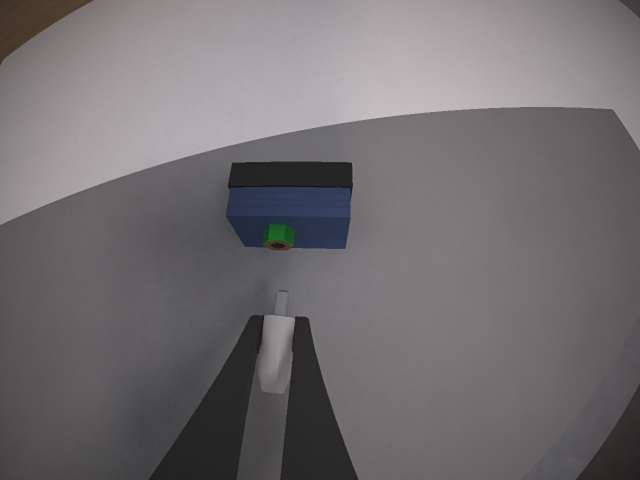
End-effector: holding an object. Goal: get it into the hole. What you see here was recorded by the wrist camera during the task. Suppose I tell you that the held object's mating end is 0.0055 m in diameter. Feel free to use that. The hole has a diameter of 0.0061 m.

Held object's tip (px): [283, 291]
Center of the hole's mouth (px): [278, 245]
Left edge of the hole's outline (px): [270, 245]
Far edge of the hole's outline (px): [277, 248]
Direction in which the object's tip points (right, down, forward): [0.08, -0.91, 0.40]
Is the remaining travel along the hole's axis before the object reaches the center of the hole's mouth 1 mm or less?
No
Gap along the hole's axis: 19.8 mm
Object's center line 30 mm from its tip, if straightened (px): [278, 367]
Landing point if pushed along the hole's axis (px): [286, 244]
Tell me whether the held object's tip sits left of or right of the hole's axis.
Right
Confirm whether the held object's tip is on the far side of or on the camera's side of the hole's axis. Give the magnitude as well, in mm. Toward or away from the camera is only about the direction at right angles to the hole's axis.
Camera's side, 2.1 mm
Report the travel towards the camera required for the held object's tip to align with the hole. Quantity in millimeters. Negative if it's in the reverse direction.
-2.1
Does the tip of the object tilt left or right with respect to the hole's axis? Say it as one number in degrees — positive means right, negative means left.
3
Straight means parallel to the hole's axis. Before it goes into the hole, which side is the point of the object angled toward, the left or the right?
It's angled toward the right.
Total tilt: 3°
